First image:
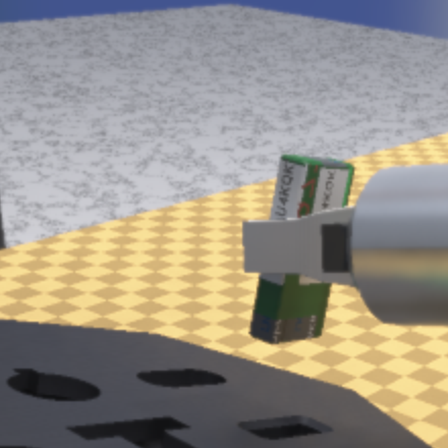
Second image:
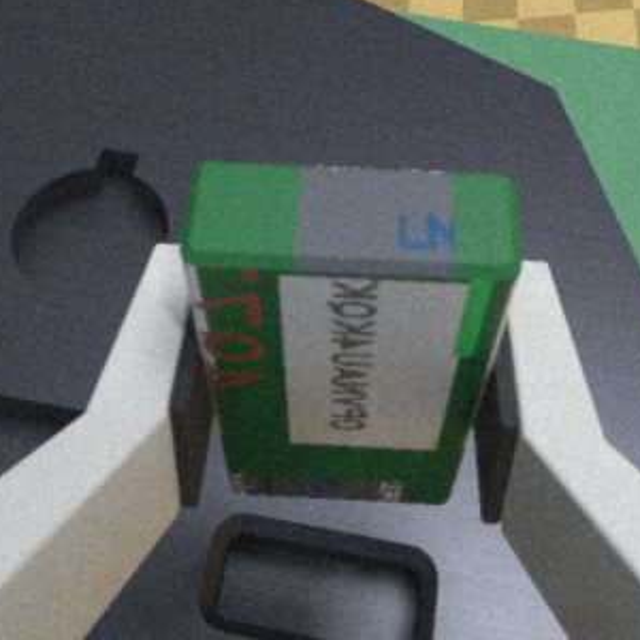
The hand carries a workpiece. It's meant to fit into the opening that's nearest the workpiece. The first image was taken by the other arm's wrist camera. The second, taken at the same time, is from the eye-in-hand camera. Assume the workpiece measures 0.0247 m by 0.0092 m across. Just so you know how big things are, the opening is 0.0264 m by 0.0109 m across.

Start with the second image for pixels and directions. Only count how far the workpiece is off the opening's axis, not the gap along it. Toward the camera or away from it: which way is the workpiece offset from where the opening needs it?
Away
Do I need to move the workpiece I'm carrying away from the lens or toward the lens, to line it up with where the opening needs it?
I need to move it toward the lens.
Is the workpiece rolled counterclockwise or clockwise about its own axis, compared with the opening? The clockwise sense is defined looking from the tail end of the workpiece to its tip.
Counterclockwise
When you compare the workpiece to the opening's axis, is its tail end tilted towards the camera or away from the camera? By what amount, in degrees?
Towards, 1°
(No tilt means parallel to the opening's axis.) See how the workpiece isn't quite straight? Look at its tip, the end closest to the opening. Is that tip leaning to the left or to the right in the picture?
Right
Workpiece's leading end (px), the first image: (285, 337)
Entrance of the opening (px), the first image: (286, 427)
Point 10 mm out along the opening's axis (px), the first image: (292, 394)
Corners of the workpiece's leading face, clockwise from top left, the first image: (250, 336), (299, 329), (319, 337), (270, 344)
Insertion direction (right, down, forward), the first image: [-0.22, 0.94, 0.25]
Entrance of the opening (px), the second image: (319, 587)
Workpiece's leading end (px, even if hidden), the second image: (341, 461)
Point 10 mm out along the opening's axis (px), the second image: (322, 565)
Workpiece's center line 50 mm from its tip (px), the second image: (351, 224)
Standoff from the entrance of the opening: 25.2 mm
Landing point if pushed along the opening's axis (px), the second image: (332, 530)
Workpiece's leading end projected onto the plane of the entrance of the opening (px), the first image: (269, 418)
